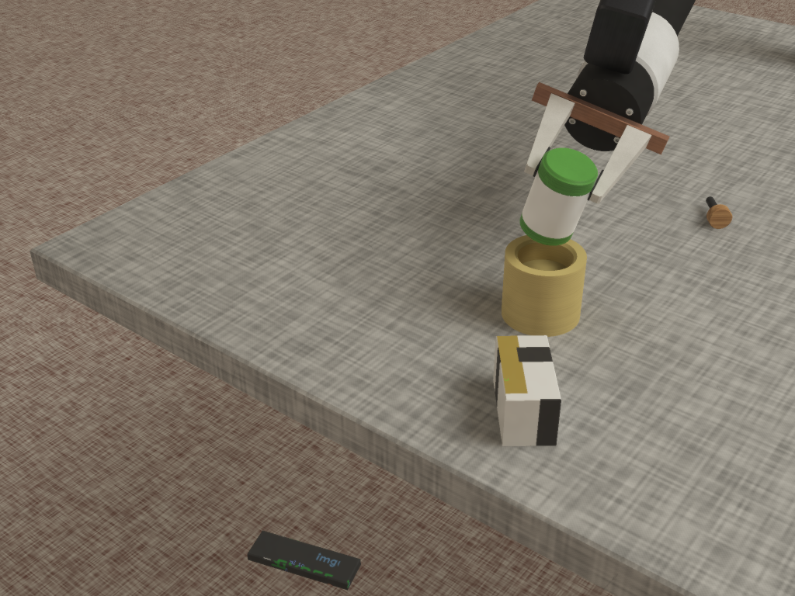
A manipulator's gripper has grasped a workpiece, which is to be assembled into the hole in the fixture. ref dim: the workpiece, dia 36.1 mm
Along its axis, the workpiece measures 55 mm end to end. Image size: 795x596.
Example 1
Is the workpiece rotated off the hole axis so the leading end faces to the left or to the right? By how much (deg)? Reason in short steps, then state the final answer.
Leading end at [545, 228]
50 mm back along its center line: [568, 170]
If it were straight, that would be at [551, 160]
The difference has a component of 18.2 px to the right
At about 1.6 px/mm, that's 18.2 / 1.6 = 11.4 mm
Its top leans asin(11.4 / 50) = 13° that way, so its leading end points to the left
Answer: left, 13 degrees

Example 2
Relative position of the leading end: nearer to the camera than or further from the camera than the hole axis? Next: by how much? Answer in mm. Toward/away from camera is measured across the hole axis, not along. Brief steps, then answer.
Leading end at [545, 228], hole at [545, 254]
Gap along the axis ≈ 15.0 mm
Pushed straight in, it lands at [543, 248]
Its miss has a component of 5.8 px further from the camera
Scale that way ≈ 0.78 px/mm
Offset = 5.8 / 0.78 = 7.4 mm
Answer: further, 7.4 mm

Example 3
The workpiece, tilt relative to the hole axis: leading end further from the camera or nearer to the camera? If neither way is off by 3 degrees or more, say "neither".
further
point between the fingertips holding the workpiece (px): [562, 184]
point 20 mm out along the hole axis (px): [548, 228]
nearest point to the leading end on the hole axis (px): [547, 234]
